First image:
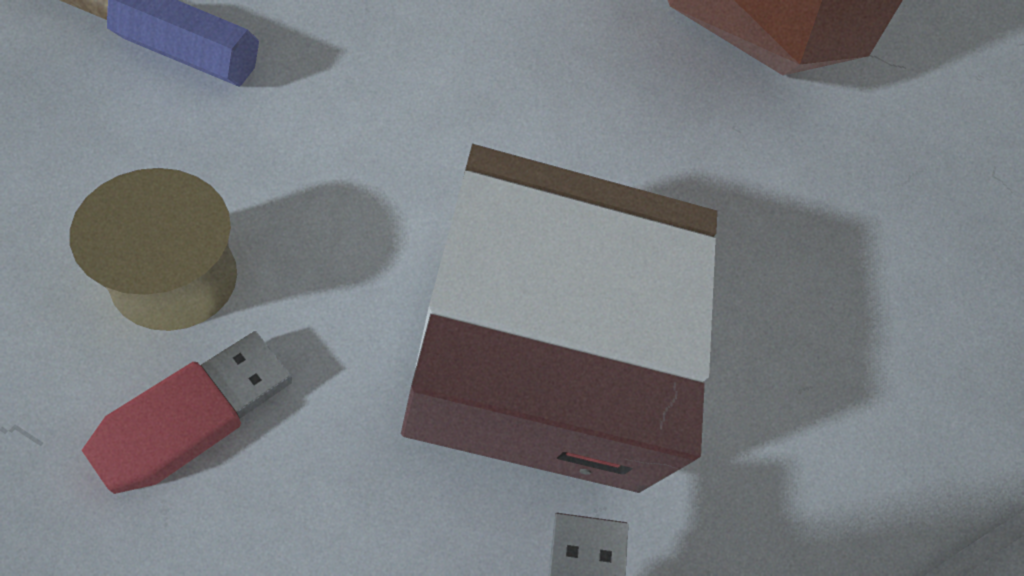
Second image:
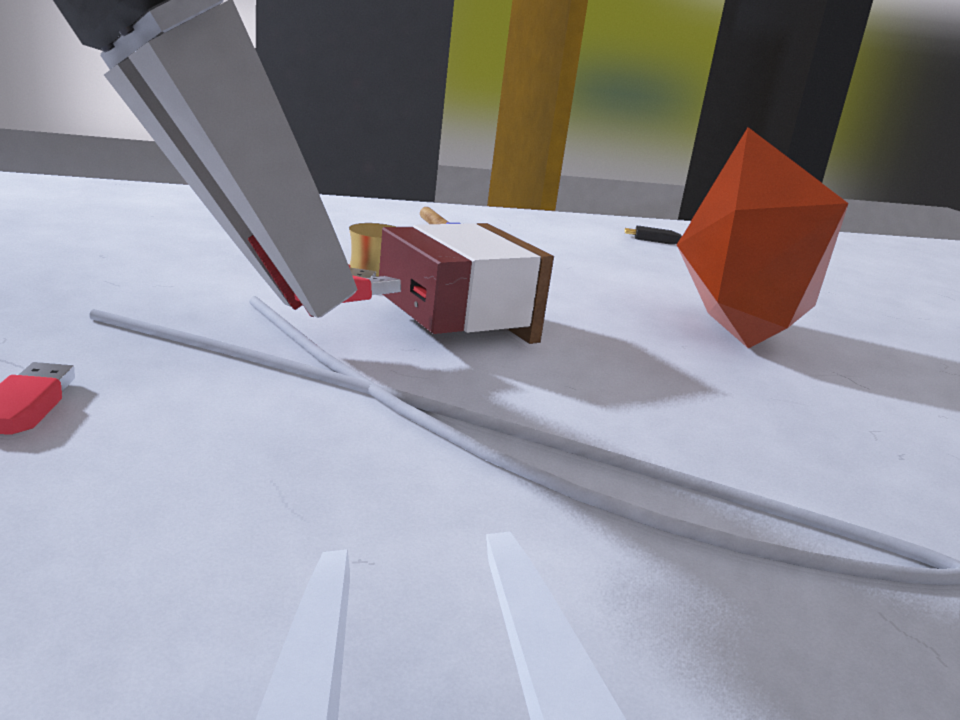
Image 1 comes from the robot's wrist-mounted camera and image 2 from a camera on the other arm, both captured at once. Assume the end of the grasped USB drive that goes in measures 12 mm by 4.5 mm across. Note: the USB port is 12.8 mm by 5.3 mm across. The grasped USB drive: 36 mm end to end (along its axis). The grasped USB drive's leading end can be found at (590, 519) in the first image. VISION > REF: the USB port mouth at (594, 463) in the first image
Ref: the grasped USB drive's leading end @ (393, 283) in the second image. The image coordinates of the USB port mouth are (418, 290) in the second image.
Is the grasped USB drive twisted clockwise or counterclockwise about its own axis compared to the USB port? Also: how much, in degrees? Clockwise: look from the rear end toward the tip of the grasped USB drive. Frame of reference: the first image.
12° counterclockwise
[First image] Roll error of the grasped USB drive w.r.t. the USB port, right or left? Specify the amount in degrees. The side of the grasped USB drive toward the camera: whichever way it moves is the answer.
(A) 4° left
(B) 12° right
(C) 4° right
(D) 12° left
D
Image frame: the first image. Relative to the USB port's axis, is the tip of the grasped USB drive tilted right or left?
left
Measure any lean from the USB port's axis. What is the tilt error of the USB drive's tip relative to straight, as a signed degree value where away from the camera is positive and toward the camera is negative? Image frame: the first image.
-2°
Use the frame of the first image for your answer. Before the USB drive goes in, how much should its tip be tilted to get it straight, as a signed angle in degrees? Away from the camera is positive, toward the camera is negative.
+2°
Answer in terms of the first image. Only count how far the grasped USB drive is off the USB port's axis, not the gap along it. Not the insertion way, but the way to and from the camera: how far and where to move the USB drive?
3 mm farther from the camera
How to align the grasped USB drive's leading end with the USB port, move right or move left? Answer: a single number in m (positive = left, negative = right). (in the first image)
0.001
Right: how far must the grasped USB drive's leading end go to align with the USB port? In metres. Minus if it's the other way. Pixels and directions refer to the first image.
-0.001
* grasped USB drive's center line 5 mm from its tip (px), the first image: (588, 551)
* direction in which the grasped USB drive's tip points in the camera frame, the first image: [0.14, -0.88, 0.45]
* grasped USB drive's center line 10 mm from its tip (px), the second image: (368, 286)
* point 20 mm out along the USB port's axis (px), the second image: (367, 293)
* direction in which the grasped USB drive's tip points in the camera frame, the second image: [0.83, -0.15, 0.54]
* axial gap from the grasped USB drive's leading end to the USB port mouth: 0.010 m
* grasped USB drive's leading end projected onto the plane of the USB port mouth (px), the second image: (418, 282)
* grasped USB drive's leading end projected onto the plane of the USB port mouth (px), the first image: (598, 459)
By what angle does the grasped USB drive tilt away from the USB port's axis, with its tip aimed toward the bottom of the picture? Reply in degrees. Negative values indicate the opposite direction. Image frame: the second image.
-3
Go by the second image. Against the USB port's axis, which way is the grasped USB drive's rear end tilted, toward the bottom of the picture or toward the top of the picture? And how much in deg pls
3° down
